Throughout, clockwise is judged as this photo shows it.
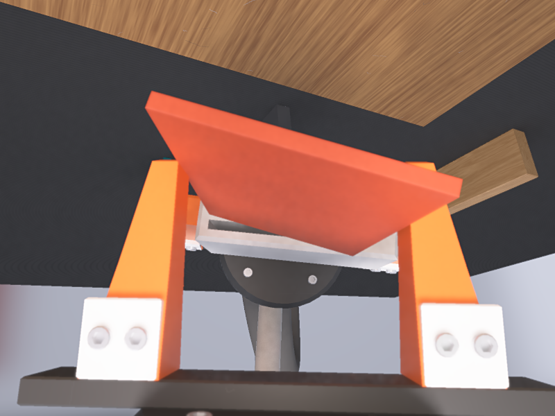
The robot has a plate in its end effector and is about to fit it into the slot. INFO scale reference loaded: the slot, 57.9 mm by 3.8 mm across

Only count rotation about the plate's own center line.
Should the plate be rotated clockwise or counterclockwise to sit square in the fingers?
counterclockwise
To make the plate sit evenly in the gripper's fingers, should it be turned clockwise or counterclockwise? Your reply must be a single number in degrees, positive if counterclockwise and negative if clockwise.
15
